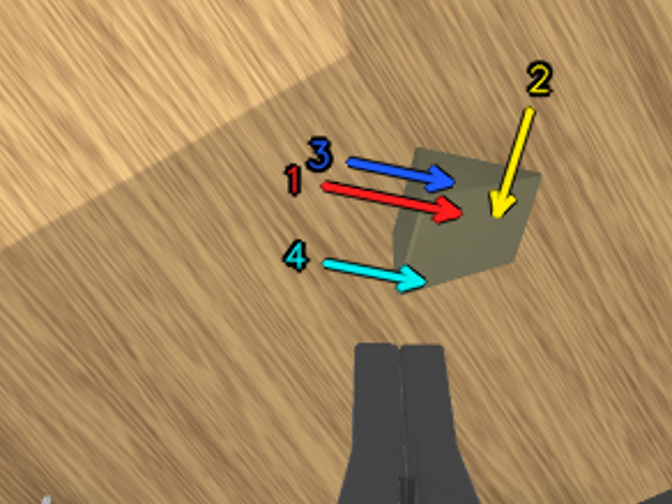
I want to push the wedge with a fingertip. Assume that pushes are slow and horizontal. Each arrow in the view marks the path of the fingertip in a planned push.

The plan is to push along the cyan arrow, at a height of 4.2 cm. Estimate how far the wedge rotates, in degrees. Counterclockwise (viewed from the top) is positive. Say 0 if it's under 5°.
24
